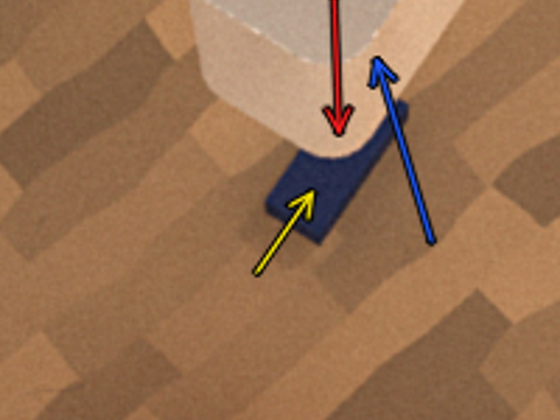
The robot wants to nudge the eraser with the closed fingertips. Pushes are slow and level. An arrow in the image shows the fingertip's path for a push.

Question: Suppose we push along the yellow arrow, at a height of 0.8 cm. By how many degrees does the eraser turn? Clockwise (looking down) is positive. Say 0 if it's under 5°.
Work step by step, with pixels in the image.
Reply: The push goes from (256, 272) to (311, 193).
In the image, it goes mostly up.
The center of mass is at (337, 158).
The push's line passes through the center of mass.
Pushing up, through the center of mass, slides it with almost no turn.
Answer: 0
